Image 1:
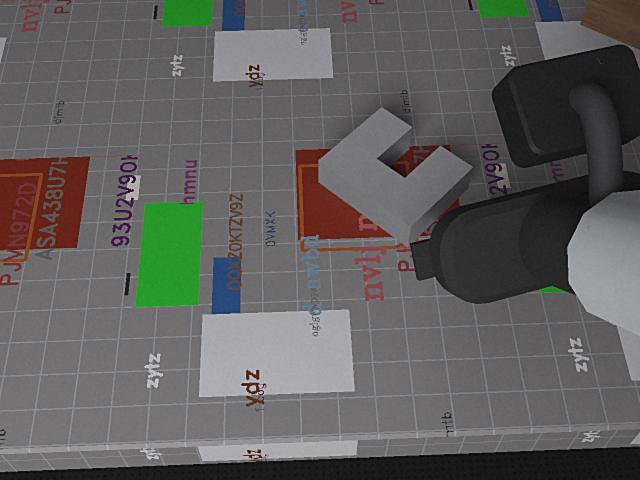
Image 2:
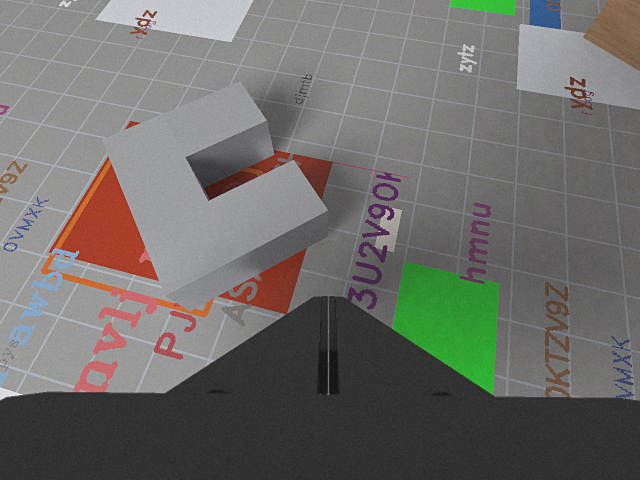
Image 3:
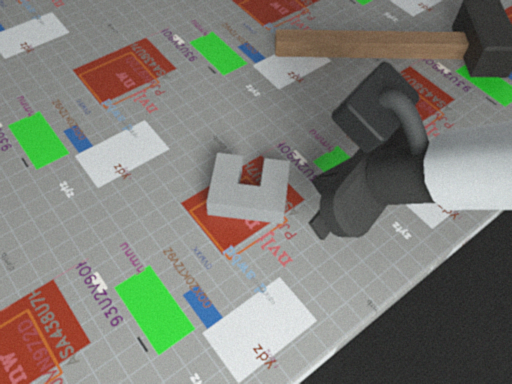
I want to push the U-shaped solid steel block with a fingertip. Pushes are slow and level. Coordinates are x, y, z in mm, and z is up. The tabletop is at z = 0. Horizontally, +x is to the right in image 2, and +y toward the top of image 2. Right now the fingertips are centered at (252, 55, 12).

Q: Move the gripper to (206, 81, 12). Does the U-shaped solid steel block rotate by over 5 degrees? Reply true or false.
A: true
